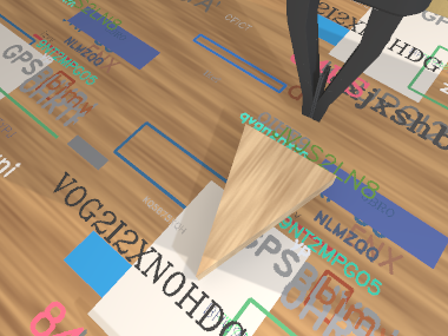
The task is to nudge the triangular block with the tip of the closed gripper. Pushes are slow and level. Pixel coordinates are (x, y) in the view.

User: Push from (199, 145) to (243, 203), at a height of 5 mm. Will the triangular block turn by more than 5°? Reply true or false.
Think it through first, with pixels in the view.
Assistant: In the view, it goes mostly down.
The center of mass is at (261, 191).
The push's line passes left of the center of mass.
Pushing down, left of the center of mass, turns it counterclockwise.
Answer: true
